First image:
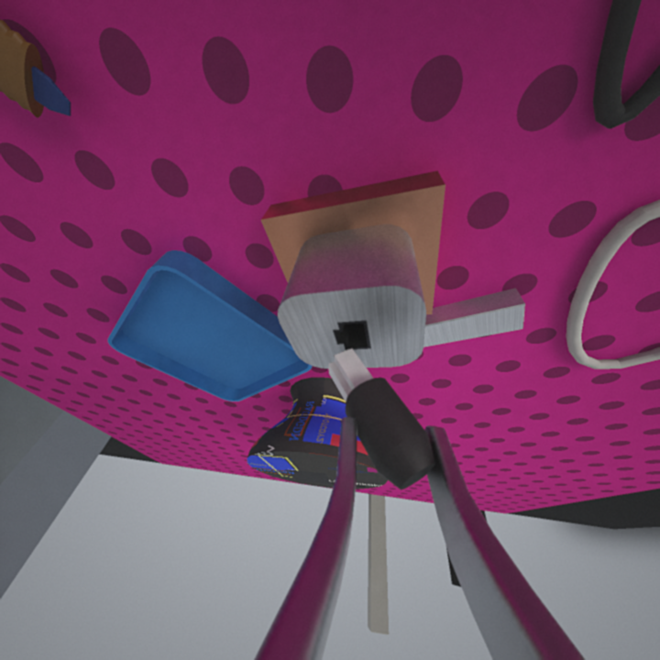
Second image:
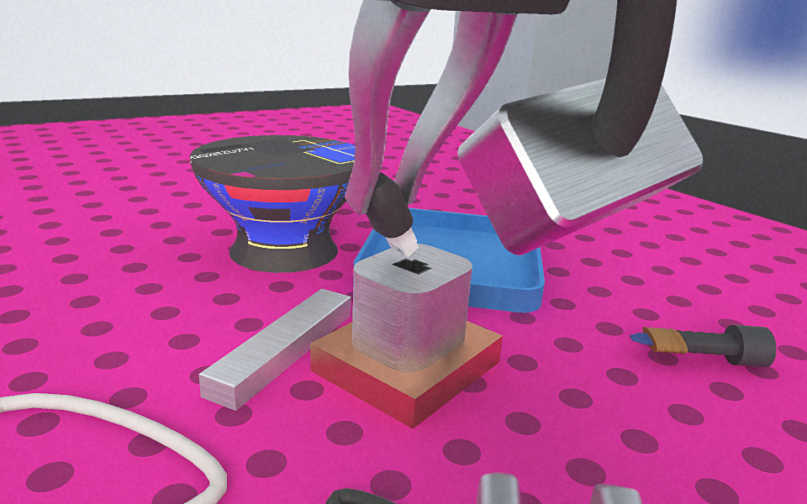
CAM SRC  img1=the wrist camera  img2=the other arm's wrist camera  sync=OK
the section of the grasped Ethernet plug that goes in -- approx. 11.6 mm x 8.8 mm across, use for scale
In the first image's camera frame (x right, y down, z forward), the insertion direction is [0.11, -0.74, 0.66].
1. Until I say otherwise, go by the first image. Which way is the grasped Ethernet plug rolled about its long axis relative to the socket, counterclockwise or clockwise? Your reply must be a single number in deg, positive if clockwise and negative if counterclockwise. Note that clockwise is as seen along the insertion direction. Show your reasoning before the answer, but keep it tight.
Across its tip, its midline runs from (331, 366) to (353, 358)
Matched to the socket, that would run from (331, 368) to (353, 356)
So it's rolled about 12° clockwise
Answer: 12
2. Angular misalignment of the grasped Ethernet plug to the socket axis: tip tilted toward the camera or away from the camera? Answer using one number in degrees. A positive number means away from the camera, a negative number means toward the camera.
6
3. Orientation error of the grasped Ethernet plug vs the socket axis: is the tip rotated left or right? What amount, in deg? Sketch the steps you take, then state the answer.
Tip at (342, 362)
30 mm back along its center line: (394, 441)
If it were straight, that would be at (333, 455)
The difference has a component of 59.5 px right
At about 3.79 px/mm, that's 59.5 / 3.79 = 15.7 mm
Its tail end leans asin(15.7 / 30) = 32° that way, so its tip points left
Answer: Left, 32°
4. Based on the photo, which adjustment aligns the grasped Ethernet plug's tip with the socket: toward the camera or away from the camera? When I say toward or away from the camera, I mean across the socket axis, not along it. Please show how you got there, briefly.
The first image: tip at (342, 362), socket at (355, 336)
The second image: tip at (404, 247), socket at (411, 266)
Let g be the gap along the axis, d the offset away from the first image's camera, and s the offset to the right in the first image
s ≈ -3.4 mm
In the first image it looks 9.4 mm out along the axis: 0.76 g + 0.65 d + 0.02 s = 9.4
In the second image it looks -3.6 mm across the axis (right is positive): -0.65 d - 0.76 s = -3.6
Solving: g = 4.3 mm, d = 9.5 mm
Answer: Toward
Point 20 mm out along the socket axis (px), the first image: (351, 391)
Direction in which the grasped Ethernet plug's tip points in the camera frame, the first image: [-0.42, -0.61, 0.67]
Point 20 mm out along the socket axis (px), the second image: (414, 220)
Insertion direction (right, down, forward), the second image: [-0.05, 0.92, 0.39]
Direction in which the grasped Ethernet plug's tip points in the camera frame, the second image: [0.31, 0.64, 0.70]
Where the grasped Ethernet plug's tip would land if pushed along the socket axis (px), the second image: (404, 256)
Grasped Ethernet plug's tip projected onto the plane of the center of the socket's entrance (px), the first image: (343, 352)
